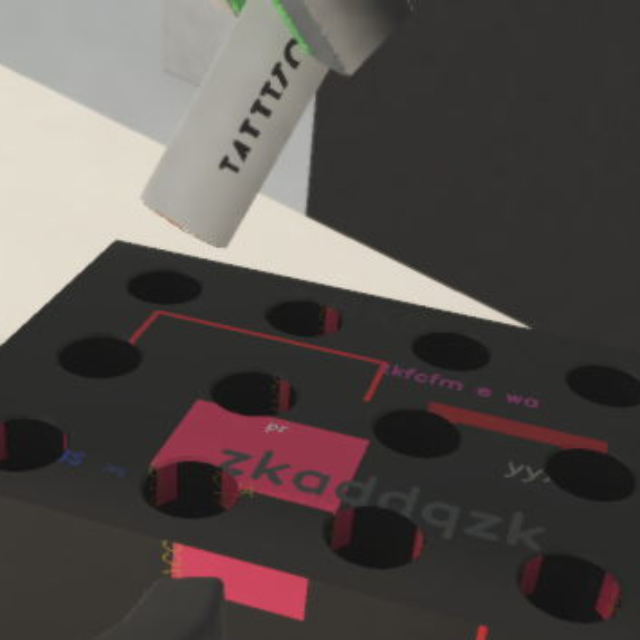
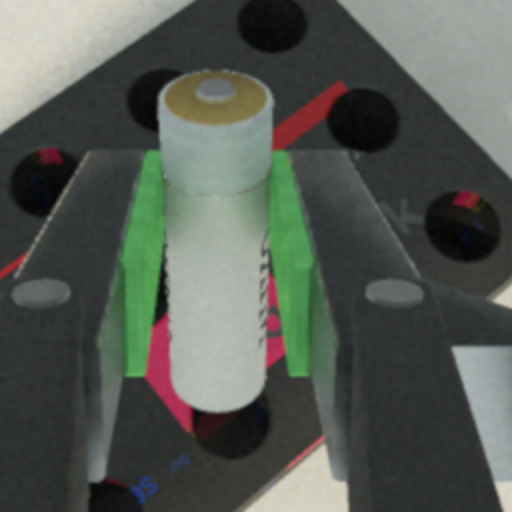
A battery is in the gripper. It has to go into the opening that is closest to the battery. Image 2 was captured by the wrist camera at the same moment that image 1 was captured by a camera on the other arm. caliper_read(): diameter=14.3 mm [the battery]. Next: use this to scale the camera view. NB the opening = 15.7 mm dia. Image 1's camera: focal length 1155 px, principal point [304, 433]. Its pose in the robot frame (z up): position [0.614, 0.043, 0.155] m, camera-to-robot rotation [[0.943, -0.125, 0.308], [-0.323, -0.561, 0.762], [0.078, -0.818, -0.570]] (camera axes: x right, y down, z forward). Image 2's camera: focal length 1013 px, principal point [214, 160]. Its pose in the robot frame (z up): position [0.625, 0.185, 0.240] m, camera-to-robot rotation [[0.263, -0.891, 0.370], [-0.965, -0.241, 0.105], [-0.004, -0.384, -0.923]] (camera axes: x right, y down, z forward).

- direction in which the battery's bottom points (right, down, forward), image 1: [-0.51, 0.84, 0.21]
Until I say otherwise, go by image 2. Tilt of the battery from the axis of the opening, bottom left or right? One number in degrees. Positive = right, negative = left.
0
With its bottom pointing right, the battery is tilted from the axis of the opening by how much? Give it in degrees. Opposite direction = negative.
0
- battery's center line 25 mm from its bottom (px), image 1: [270, 67]
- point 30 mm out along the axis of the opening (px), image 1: [195, 327]
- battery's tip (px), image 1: [182, 224]
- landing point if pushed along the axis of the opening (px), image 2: [218, 421]
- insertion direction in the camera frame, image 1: [-0.08, 0.82, 0.57]
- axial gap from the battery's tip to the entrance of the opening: 46.0 mm
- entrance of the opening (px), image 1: [191, 486]
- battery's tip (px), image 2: [218, 377]
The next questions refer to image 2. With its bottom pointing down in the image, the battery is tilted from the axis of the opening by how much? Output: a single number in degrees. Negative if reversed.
33
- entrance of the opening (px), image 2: [231, 414]
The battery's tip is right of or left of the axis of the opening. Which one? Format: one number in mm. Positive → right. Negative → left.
-2.5
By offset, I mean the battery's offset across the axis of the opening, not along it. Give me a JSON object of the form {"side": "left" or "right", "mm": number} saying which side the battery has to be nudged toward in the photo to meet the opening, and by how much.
{"side": "right", "mm": 2.5}
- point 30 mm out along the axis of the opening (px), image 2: [233, 387]
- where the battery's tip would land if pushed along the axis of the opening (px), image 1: [177, 480]
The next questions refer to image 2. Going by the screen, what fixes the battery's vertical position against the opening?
Bring it higher
